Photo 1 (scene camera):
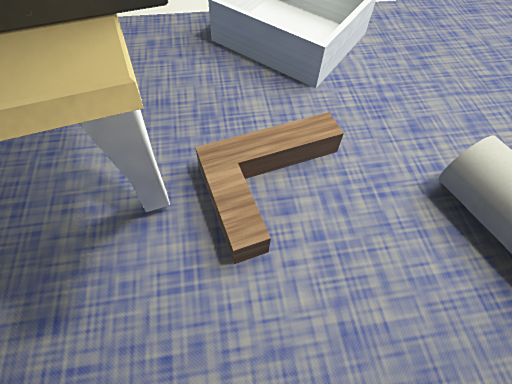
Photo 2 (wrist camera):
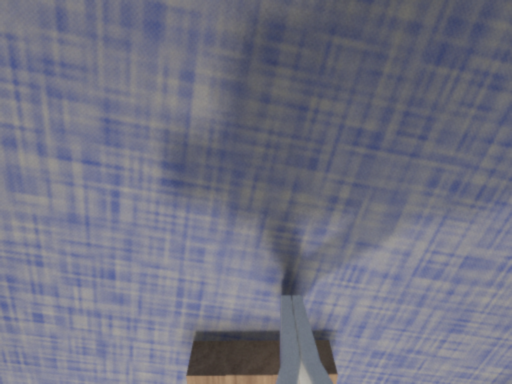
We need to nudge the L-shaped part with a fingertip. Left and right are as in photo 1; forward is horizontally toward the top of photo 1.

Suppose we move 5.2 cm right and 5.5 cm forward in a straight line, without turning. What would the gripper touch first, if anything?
The L-shaped part
